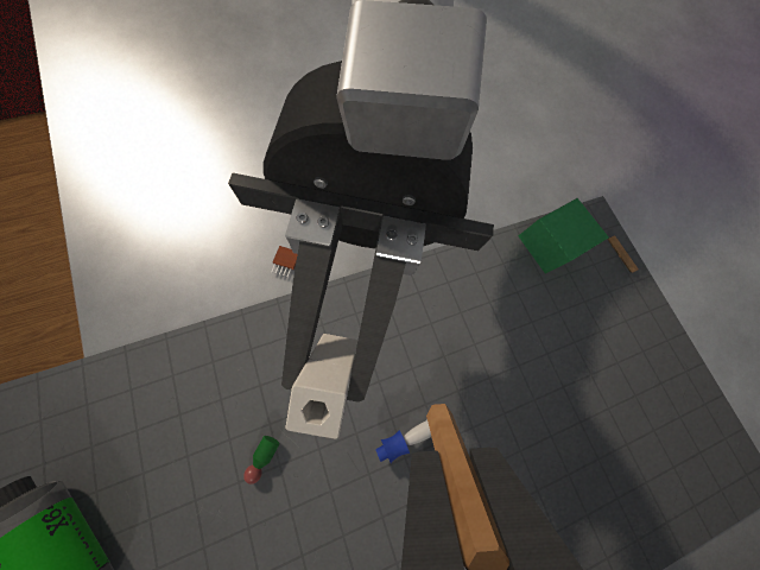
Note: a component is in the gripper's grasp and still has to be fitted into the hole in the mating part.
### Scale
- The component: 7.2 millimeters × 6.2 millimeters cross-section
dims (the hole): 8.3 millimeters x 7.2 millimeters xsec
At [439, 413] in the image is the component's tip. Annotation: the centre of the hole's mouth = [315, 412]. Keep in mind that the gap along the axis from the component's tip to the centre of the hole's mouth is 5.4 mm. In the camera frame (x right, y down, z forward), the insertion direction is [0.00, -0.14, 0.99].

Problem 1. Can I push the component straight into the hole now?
Not yet. Roll the component 16° clockwise, as seen from its tail end. Move the component 35.3 mm left and 4.3 mm away from the camera. Then push it straight in.
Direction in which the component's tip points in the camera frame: [0.00, -0.14, 0.99]
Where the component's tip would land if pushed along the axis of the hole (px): [435, 403]
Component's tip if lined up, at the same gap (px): [311, 424]
